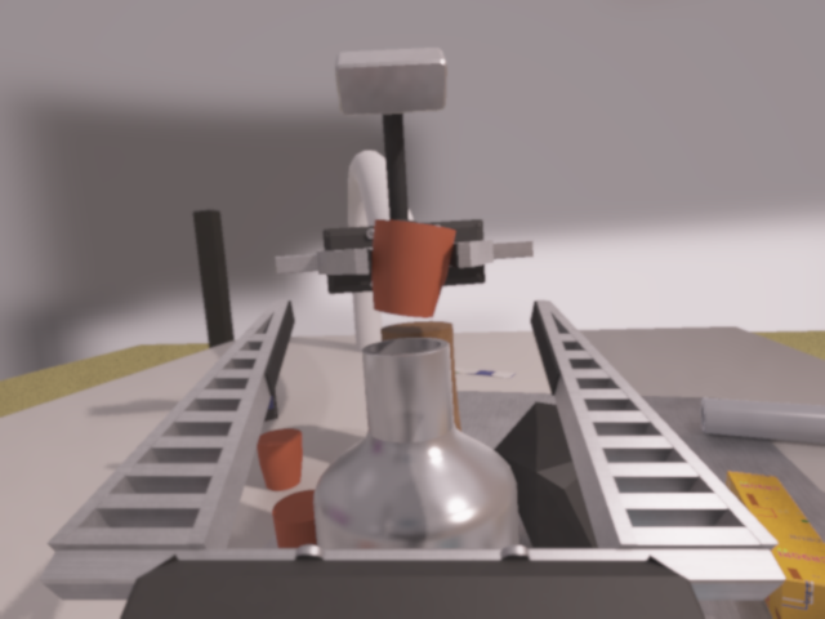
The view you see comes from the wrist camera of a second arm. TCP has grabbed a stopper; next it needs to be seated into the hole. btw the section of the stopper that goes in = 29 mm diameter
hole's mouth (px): [405, 345]
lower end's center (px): [403, 312]
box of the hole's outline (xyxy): [369, 338, 441, 353]
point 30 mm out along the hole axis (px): [400, 273]
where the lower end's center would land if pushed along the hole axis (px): [406, 352]
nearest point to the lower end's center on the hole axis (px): [402, 308]
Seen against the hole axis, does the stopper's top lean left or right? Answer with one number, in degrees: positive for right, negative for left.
11
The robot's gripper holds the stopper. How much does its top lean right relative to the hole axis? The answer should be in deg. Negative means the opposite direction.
11
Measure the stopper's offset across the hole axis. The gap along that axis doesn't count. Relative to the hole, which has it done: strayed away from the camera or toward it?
toward
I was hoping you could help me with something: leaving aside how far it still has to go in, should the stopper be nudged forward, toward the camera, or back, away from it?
back
